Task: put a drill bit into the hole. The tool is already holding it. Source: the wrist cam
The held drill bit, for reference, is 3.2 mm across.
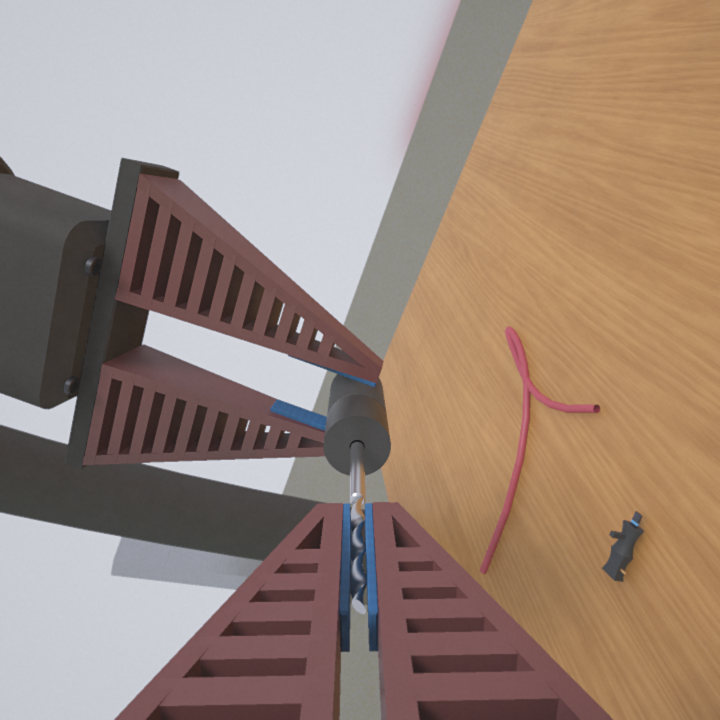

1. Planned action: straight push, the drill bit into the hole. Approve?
Yes. It's lined up and straight, so push it straight in.
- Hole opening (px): (357, 446)
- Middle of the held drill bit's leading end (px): (357, 447)
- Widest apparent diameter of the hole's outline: 16 px
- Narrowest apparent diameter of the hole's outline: 14 px
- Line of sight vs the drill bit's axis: 28 deg
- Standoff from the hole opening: 0.0 cm
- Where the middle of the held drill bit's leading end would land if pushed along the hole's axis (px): (357, 446)
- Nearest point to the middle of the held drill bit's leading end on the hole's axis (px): (357, 447)
